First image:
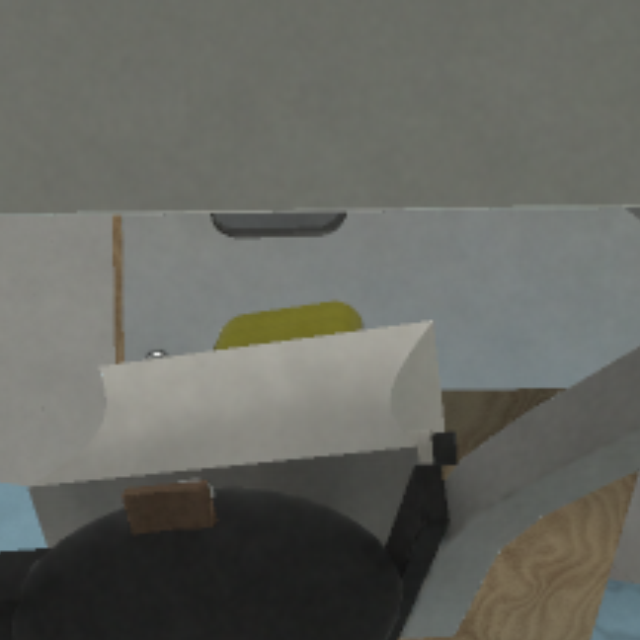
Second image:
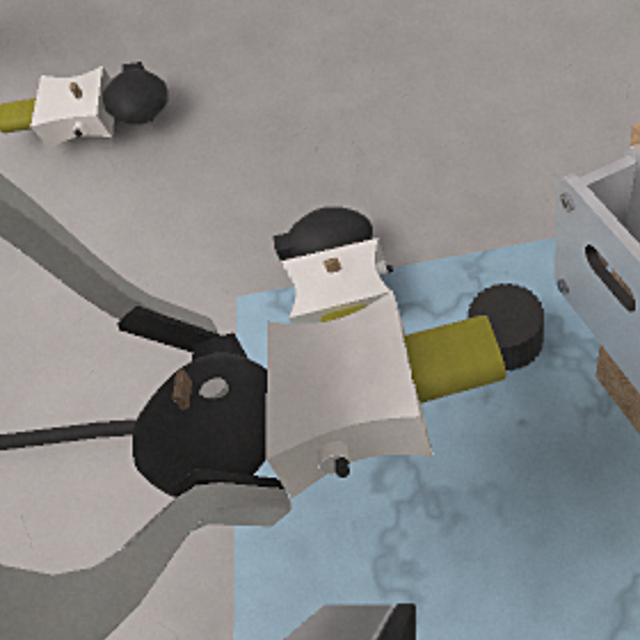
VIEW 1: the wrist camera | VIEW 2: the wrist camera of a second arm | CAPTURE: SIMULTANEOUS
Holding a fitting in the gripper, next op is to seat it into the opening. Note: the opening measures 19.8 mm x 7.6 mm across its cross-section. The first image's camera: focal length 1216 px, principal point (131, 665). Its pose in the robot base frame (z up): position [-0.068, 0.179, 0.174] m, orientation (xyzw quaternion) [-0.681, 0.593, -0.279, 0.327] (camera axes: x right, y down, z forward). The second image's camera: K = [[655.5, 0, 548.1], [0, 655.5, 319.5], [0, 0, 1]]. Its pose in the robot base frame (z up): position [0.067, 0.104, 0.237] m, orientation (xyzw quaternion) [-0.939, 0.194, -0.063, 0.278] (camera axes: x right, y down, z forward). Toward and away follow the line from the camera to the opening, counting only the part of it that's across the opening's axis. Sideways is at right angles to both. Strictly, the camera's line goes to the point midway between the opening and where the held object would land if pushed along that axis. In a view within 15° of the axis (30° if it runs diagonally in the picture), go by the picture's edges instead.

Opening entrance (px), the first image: (279, 209)
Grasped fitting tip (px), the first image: (291, 332)
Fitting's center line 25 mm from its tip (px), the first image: (262, 418)
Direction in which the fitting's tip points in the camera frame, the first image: [0.24, -0.62, 0.75]
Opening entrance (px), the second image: (609, 277)
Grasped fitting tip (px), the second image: (496, 345)
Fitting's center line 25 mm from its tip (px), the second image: (389, 374)
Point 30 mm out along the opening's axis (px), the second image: (500, 334)
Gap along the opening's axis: 30.7 mm
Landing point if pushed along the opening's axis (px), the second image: (604, 289)
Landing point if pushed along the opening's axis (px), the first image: (268, 248)
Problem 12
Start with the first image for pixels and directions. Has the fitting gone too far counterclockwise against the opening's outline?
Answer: Yes
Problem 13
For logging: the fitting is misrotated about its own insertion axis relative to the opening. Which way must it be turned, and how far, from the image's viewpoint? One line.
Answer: clockwise 14 degrees
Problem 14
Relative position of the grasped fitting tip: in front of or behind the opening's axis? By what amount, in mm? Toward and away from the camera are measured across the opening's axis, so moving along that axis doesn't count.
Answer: Behind, 5.2 mm
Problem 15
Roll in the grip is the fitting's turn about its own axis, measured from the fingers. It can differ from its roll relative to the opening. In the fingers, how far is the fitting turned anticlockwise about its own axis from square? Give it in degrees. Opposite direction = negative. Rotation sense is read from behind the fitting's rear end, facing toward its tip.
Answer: +14
